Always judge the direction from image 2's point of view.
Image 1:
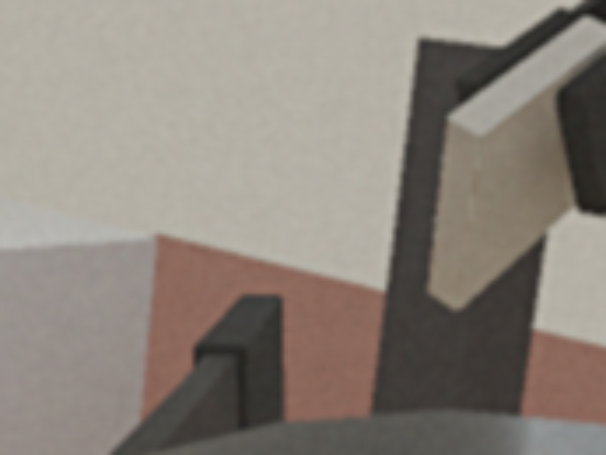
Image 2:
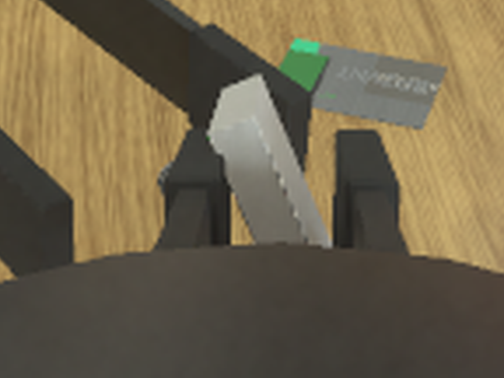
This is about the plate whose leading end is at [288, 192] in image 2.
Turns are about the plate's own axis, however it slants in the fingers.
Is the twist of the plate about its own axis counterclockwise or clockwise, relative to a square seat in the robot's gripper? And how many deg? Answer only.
23.3° counterclockwise

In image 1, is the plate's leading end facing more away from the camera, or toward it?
Toward

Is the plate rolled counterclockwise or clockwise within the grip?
Counterclockwise
